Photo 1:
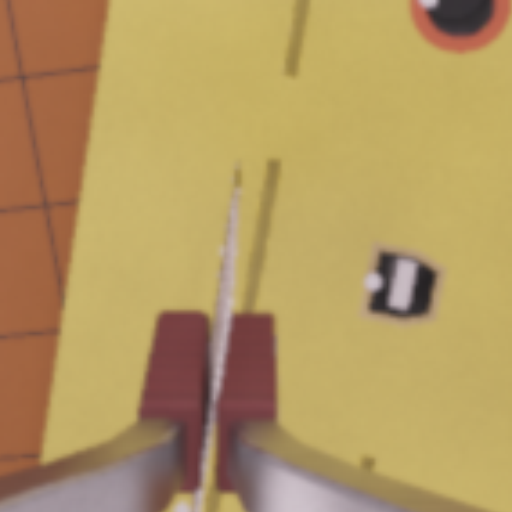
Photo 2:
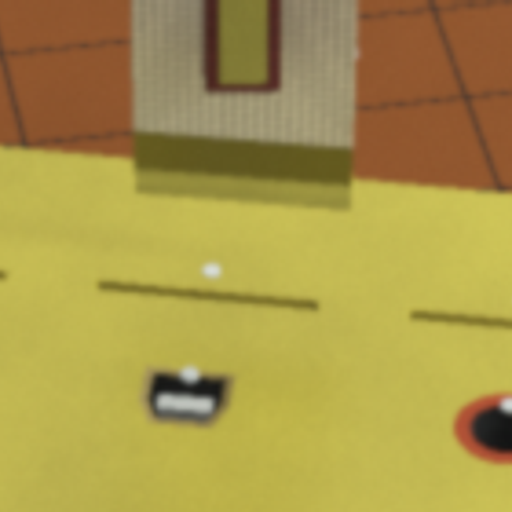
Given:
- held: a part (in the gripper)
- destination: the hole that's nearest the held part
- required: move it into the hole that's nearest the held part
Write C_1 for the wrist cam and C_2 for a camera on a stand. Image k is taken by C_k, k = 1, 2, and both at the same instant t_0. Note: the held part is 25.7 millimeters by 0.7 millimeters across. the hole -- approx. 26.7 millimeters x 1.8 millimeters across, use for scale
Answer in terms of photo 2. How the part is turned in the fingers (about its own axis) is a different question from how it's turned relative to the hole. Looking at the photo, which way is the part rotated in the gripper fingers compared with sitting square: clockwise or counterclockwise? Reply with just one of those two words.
clockwise
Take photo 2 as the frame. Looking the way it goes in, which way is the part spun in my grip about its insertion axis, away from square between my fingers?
Clockwise
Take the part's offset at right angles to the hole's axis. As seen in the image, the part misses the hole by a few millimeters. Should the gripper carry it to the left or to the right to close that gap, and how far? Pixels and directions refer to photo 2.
To the left, 4.1 mm
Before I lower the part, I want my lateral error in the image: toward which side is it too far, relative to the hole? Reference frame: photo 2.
The right.
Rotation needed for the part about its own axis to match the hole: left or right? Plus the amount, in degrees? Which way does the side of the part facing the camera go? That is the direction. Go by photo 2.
Left, 1 deg
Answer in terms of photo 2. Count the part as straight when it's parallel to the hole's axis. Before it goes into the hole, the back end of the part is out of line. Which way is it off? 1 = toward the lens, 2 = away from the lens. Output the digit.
1
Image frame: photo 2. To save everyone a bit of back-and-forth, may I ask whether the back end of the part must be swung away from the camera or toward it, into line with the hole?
Away
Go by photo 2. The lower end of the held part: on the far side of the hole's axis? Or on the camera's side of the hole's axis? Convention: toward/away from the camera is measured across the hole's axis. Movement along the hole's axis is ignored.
Far side
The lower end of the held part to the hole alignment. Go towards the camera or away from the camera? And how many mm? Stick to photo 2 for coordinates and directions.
Towards, 3.1 mm
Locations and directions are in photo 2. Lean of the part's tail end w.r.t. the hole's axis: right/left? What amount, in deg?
Left, 1 deg
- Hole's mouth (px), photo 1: (257, 257)
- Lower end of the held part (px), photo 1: (223, 260)
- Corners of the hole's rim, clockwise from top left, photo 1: (267, 159), (281, 161), (247, 352), (234, 350)
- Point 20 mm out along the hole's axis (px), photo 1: (240, 325)
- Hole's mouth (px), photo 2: (207, 293)
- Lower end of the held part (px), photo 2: (243, 200)
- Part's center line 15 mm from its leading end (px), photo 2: (243, 105)
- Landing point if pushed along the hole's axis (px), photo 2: (241, 277)
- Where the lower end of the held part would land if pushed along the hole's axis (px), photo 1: (234, 225)
